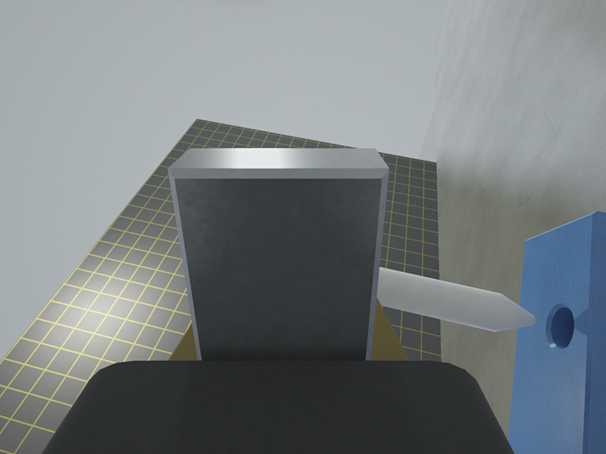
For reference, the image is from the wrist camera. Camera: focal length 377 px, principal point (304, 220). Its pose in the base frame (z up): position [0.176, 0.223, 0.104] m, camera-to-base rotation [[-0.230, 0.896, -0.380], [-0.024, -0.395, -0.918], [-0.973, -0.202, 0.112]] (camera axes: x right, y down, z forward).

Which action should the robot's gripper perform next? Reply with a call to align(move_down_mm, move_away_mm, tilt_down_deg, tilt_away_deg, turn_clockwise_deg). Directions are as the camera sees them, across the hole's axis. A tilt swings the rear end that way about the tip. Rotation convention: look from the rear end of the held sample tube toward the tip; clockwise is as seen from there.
align(0.1, 0.1, 0, 0, 0)
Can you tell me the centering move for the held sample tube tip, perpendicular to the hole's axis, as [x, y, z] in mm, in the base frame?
[0.1, -0.1, 0.0]
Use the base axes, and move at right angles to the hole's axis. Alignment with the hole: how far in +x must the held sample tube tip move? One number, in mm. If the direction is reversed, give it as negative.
0
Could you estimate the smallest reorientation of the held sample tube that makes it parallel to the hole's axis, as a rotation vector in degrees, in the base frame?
[0, 0, 0]
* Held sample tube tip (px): (532, 320)
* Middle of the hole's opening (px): (559, 326)
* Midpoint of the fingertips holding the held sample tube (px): (298, 261)
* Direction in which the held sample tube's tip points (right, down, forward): [0.97, 0.21, -0.11]
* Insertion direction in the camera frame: [0.97, 0.20, -0.11]
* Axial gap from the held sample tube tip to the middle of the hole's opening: 7 mm
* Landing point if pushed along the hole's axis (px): (559, 326)
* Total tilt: 0°
